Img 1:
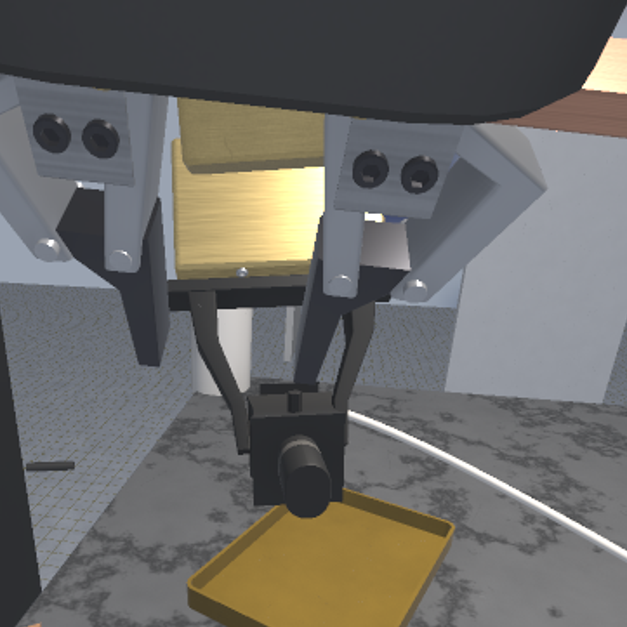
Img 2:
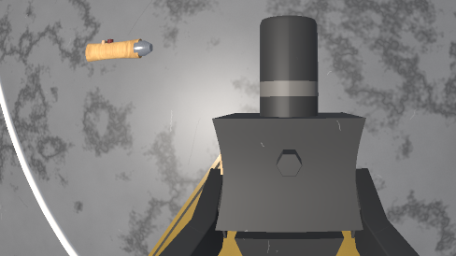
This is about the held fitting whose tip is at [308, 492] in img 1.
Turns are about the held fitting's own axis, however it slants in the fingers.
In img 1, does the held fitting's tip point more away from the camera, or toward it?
toward

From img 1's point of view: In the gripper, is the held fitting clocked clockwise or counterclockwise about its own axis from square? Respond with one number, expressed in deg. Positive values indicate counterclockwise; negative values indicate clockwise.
0.0
